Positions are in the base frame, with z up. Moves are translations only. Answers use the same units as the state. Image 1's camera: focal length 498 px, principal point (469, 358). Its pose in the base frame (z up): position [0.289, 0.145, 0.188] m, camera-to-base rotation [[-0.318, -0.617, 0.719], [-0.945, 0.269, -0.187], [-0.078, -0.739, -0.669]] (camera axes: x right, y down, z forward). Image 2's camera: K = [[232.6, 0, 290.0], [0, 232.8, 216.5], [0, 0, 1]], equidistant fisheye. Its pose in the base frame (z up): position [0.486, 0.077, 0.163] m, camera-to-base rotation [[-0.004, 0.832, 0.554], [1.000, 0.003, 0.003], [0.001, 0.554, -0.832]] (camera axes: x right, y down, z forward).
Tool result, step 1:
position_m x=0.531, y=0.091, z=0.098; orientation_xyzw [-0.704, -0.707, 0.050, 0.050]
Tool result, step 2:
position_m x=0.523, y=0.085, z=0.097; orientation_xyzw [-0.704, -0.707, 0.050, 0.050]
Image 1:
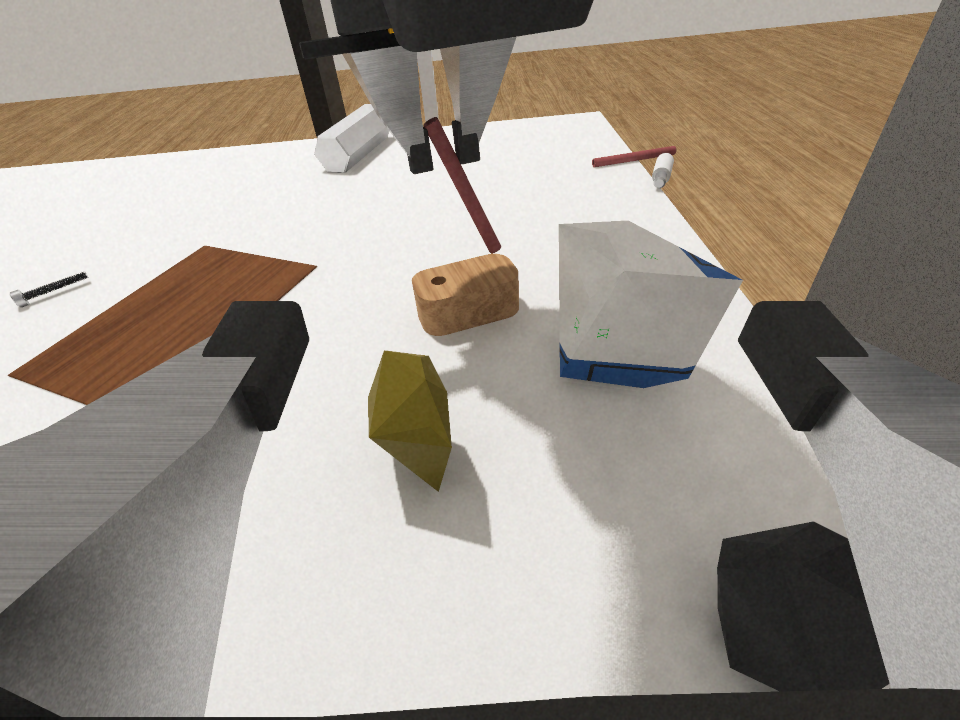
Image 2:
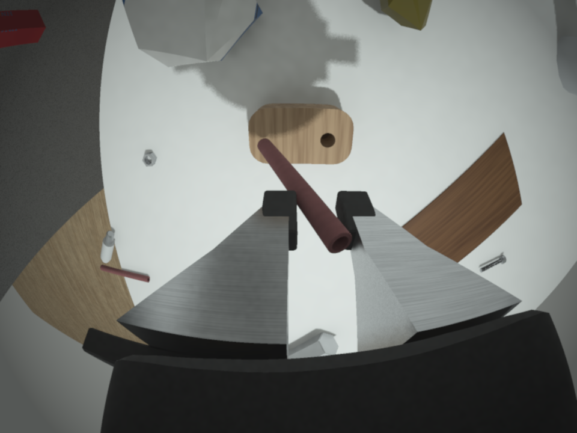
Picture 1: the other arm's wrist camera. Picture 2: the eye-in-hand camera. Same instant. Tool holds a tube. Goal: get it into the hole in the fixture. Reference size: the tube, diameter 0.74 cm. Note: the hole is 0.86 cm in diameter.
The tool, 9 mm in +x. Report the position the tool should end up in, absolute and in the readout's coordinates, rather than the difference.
x=0.532, y=0.085, z=0.097
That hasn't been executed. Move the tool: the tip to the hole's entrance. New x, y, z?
x=0.523, y=0.119, z=0.086
